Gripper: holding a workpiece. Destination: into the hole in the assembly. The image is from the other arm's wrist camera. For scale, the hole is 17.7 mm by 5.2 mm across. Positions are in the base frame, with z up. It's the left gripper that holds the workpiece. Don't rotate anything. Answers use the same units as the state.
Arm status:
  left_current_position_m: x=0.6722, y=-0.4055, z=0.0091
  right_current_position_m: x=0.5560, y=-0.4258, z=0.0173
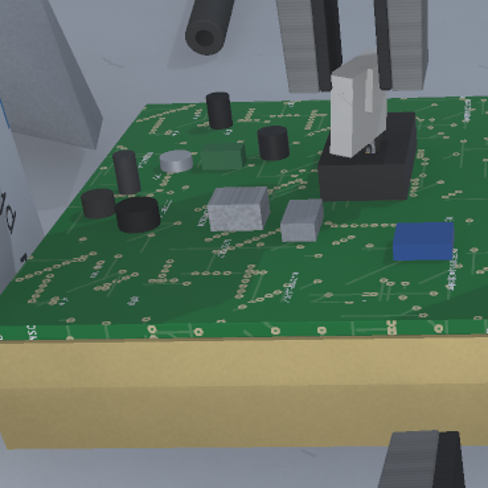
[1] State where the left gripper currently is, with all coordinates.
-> x=0.6722, y=-0.4055, z=0.0091
